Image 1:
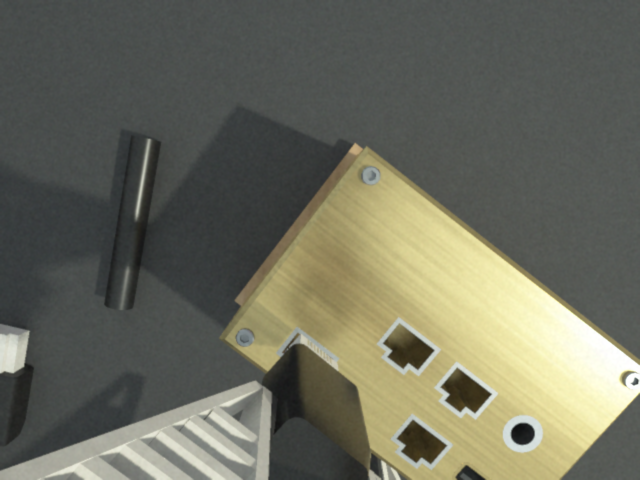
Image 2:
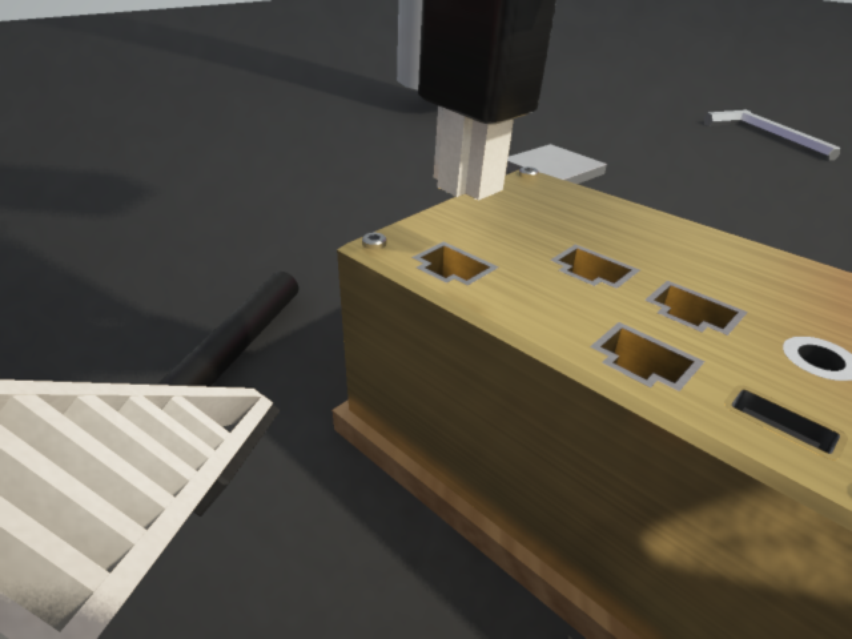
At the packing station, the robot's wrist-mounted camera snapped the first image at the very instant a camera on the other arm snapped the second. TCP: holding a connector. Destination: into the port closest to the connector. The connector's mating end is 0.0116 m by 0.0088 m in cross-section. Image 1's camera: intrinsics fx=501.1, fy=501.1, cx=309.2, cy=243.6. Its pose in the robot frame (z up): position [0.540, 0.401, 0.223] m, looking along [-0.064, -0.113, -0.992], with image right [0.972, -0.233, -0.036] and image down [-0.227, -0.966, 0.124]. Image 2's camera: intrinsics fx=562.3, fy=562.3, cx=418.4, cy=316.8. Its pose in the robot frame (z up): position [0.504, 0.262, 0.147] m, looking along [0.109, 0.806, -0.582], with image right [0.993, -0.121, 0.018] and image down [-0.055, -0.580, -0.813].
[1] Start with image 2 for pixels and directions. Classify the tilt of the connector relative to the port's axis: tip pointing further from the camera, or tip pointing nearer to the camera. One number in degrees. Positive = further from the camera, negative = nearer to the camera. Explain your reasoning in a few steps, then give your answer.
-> If it were straight, the connector would be seen about 68° from end-on
It's seen about 64° from end-on
Its back end leans 68 - 64 = 4° nearer to the camera, so its tip points further from the camera
Answer: 4

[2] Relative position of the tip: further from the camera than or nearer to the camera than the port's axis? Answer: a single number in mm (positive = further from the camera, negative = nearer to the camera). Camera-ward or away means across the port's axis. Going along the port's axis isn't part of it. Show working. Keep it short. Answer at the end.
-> Image 2: tip at [467, 184], port at [454, 262]
Image 1: tip at [310, 357], port at [307, 355]
Let g be the gap along the axis, d the offset away from image 2's camera, and s the offset to the right in image 2
s ≈ 1.4 mm
In image 2 it looks 14.6 mm out along the axis: 0.87 g + 0.5 d = 14.6
In image 1 it looks 0.4 mm out along the axis: 0.34 g - 0.93 d - 0.13 s = 0.4
Solving: g = 14.2 mm, d = 4.6 mm
Answer: 4.6

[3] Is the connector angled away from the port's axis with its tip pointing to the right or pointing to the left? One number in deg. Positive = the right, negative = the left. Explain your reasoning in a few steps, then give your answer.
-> Tip at [467, 184]
20 mm back along its center line: [479, 72]
If it were straight, that would be at [475, 70]
The difference has a component of 4.2 px to the right
At about 6.04 px/mm, that's 4.2 / 6.04 = 0.7 mm
Its back end leans asin(0.7 / 20) = 2° that way, so its tip points to the left
Answer: -2
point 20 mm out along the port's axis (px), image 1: [304, 385]
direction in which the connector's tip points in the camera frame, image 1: [0.00, -0.18, 0.98]
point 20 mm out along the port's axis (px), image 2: [461, 163]
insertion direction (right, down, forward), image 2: [-0.02, 0.81, 0.58]
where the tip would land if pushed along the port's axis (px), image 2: [462, 251]
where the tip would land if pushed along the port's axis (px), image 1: [312, 339]

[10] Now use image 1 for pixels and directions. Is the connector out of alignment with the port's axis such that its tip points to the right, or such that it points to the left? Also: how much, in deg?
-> left, 2°

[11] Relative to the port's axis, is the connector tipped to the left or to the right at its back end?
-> right
